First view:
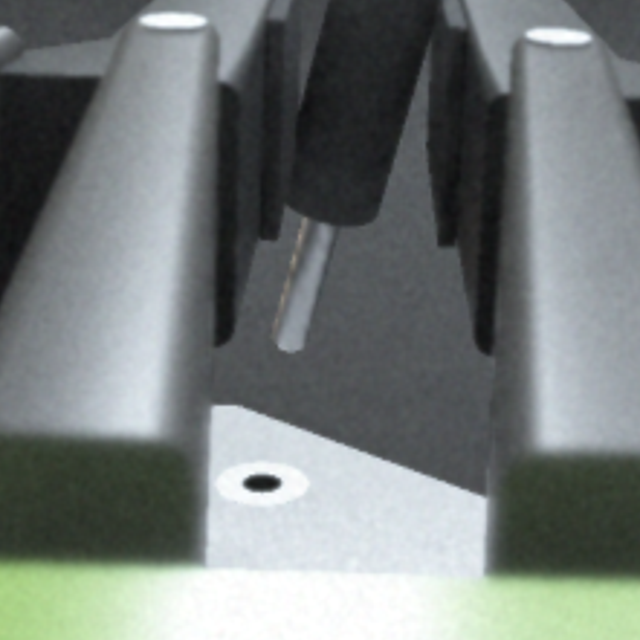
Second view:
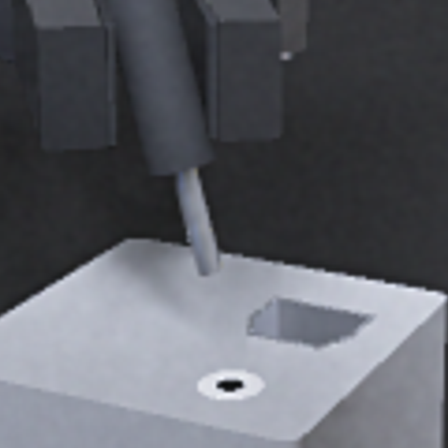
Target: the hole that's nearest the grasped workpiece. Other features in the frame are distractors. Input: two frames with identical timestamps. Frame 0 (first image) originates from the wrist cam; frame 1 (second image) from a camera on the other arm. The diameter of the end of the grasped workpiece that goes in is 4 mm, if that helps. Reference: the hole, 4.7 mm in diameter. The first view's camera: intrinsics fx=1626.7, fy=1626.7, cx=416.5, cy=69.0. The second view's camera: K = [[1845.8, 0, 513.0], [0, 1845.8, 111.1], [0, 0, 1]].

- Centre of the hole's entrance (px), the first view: (262, 483)
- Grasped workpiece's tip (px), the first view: (287, 344)
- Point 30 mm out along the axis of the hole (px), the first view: (269, 230)
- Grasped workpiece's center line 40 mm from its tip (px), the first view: (382, 9)
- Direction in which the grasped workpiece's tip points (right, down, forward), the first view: [-0.26, 0.90, 0.36]
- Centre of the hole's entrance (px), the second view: (230, 385)
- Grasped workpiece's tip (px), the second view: (210, 272)
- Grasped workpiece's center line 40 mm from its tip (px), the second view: (146, 29)
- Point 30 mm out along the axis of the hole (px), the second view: (229, 209)
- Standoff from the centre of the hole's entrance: 18.3 mm
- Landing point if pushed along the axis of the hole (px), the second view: (211, 377)
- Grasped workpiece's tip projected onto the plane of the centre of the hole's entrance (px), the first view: (283, 498)
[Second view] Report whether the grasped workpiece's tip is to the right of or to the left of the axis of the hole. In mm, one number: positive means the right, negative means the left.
-3.0
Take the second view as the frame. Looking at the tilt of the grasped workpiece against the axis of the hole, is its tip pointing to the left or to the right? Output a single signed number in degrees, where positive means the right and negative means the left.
14
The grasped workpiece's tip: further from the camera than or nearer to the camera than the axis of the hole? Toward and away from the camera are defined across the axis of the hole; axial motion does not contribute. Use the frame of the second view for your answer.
Further
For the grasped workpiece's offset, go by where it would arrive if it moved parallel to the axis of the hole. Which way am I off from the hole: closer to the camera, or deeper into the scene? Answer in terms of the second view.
Deeper into the scene.
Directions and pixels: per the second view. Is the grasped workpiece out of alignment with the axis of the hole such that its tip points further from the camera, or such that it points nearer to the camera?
Nearer
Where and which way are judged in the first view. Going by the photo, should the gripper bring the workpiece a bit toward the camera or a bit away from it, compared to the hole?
A bit away from the camera, 3.6 mm.
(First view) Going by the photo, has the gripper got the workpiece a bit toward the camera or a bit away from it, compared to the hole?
A bit toward the camera, 3.6 mm.
